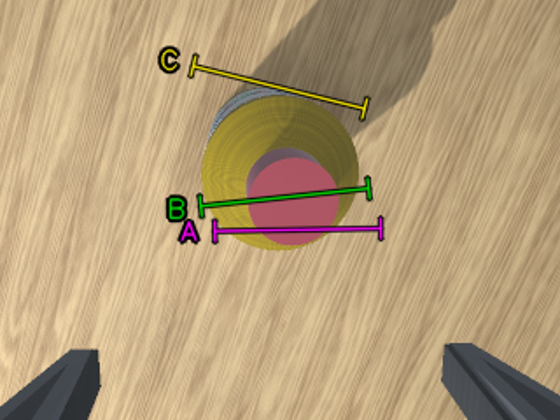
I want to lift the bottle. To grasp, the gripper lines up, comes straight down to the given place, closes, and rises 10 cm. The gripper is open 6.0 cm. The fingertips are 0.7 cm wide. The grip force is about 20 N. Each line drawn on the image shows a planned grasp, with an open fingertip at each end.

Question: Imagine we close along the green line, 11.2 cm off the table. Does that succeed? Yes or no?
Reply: Yes
